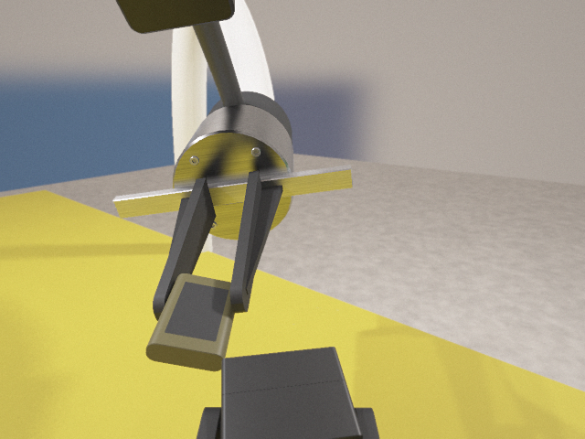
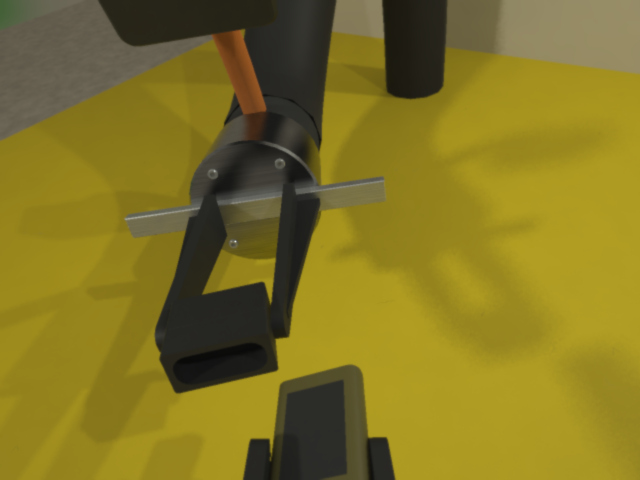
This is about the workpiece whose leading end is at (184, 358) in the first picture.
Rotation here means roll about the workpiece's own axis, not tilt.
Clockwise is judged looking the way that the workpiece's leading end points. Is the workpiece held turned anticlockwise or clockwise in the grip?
Anticlockwise
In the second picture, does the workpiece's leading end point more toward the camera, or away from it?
Away
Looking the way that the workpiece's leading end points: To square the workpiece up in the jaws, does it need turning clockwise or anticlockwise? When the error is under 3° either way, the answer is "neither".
Clockwise
